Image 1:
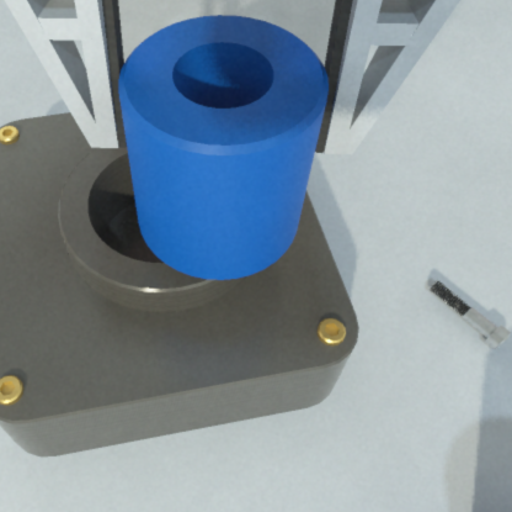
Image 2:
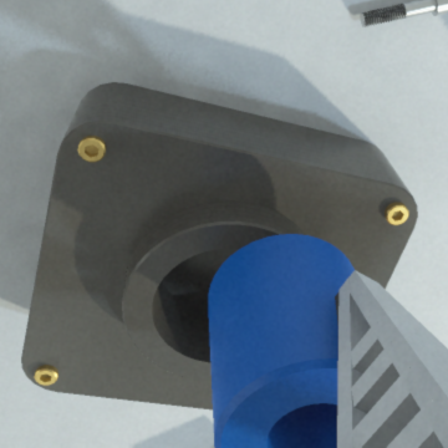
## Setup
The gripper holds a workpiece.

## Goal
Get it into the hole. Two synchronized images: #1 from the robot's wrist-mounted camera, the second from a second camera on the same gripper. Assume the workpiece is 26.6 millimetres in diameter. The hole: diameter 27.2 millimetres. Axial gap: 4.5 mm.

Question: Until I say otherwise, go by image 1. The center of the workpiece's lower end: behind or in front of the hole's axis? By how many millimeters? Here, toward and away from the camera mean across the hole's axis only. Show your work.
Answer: Image 1: leading end at (218, 211), hole at (163, 199)
Image 2: leading end at (283, 297), hole at (226, 308)
Let g be the gap along the axis, d the offset away from image 1's camera, and s the offset to the right in image 1
s ≈ 9.4 mm
In image 1 it looks -2.7 mm out along the axis: 0.63 g + 0.77 d - 0.06 s = -2.7
In image 2 it looks -0.9 mm out along the axis: 0.66 g - 0.36 d - 0.66 s = -0.9
Solving: g = 4.5 mm, d = -6.5 mm
Answer: 6.5 mm in front
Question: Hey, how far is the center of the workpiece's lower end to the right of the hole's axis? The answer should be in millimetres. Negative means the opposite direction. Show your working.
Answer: Leading end at (218, 211), hole at (163, 199)
Gap along the axis ≈ 4.5 mm
Pushed straight in, it lands at (217, 227)
Its miss has a component of 53.3 px to the right
Scale that way ≈ 5.67 px/mm
Offset = 53.3 / 5.67 = 9.4 mm
Answer: 9.4
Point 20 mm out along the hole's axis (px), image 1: (155, 115)
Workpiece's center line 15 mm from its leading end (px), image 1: (220, 147)
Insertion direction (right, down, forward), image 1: [0.02, 0.58, 0.82]
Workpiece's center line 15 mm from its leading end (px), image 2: (298, 362)
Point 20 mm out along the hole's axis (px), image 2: (233, 396)
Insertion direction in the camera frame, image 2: [-0.12, -0.43, 0.89]
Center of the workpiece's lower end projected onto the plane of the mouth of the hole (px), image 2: (280, 280)
